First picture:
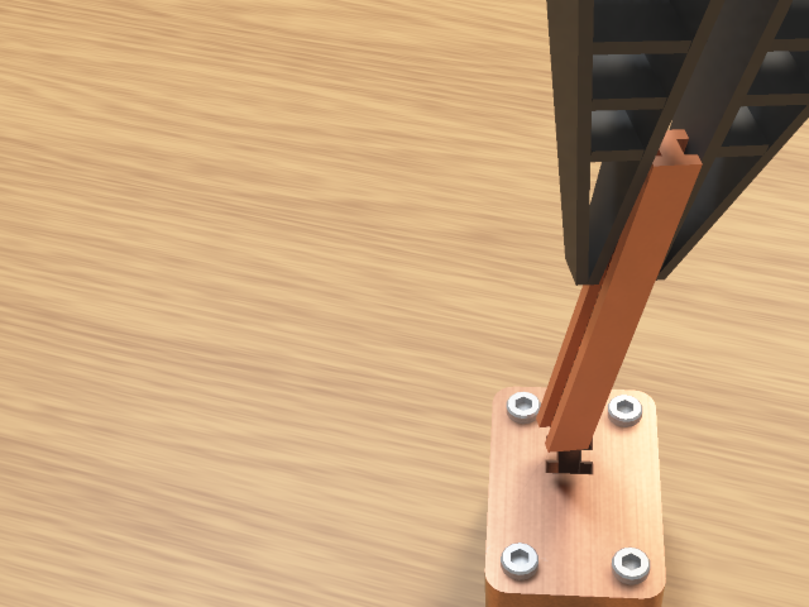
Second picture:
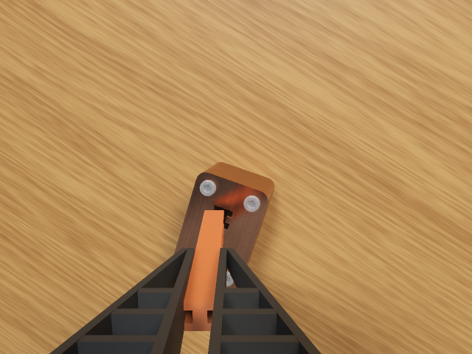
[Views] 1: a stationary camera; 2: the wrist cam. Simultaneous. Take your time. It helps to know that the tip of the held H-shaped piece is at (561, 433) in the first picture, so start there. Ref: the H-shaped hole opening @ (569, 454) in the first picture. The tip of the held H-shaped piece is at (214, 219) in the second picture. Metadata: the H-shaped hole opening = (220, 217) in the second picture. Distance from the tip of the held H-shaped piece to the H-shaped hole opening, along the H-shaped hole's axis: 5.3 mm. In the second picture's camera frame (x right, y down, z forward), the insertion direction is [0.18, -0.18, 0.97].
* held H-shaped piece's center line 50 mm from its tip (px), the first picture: (641, 221)
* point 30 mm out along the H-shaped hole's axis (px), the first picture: (576, 336)
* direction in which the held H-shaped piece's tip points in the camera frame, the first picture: [-0.15, 0.68, 0.72]
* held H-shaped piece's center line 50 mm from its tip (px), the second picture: (204, 285)
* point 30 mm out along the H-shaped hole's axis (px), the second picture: (200, 243)
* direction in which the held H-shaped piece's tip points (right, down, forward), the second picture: [0.00, -0.24, 0.97]
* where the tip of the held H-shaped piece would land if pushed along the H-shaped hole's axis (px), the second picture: (217, 215)
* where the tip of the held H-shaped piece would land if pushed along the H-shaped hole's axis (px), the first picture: (560, 452)

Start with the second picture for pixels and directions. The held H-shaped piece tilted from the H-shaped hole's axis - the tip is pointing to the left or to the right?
left

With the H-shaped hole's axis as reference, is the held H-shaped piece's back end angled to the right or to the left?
right

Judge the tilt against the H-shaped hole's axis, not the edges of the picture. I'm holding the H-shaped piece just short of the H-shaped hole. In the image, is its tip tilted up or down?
Up

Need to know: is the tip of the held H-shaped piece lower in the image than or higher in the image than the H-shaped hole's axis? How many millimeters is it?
higher, 0.8 mm

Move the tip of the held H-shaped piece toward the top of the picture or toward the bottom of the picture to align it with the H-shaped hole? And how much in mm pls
down, 0.8 mm

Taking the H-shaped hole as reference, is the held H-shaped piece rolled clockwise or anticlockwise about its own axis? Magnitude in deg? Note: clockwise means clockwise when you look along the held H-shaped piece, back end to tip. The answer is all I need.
anticlockwise, 17°

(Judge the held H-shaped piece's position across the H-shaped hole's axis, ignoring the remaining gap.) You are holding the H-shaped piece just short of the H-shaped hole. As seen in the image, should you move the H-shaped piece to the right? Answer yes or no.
Yes

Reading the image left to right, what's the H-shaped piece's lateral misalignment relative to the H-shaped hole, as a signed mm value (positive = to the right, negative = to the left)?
-1.3 mm
